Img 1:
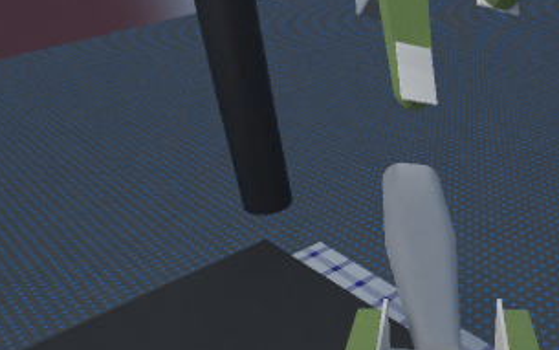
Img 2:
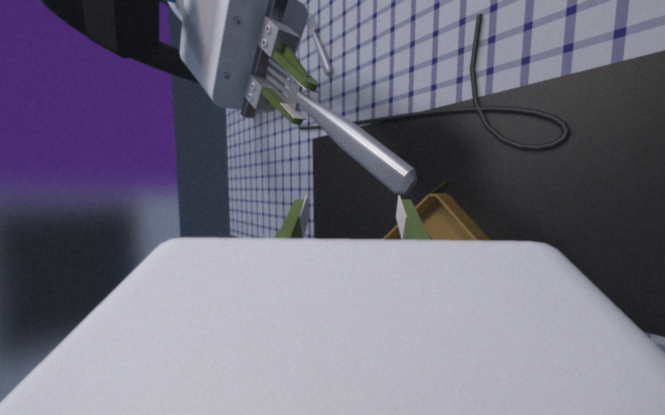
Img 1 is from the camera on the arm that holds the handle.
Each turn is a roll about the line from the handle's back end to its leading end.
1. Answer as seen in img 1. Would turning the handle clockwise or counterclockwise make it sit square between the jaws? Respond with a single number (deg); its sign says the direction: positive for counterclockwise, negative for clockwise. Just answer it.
7

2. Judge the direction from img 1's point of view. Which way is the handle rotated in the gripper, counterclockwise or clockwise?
Clockwise
